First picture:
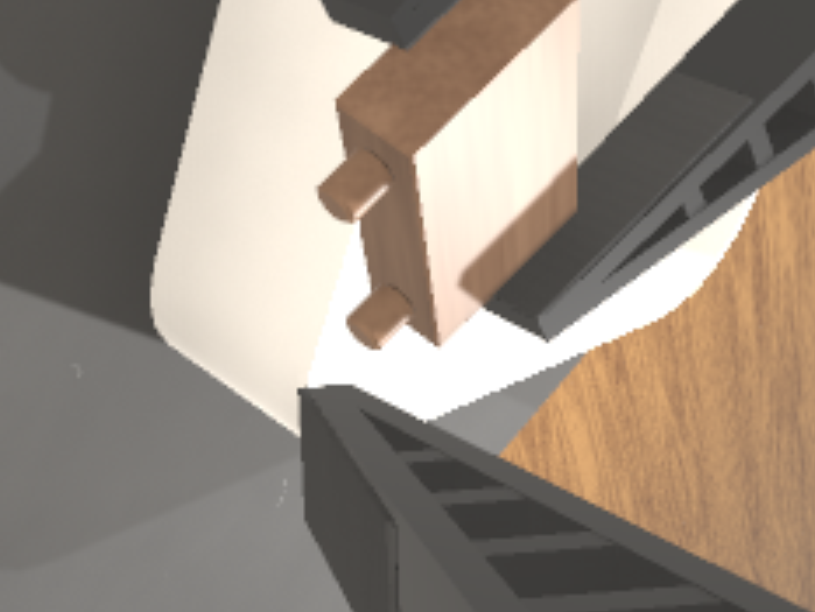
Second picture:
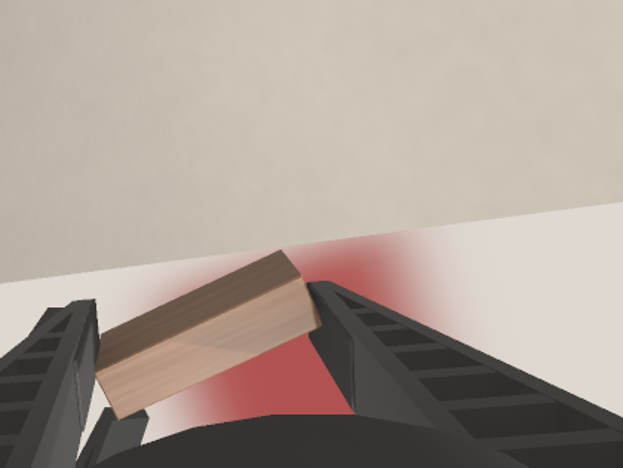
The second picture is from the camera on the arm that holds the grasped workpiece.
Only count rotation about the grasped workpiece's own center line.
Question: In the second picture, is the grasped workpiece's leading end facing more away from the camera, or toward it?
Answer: away

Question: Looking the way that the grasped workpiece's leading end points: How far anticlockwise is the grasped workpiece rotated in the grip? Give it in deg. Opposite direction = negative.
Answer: 21
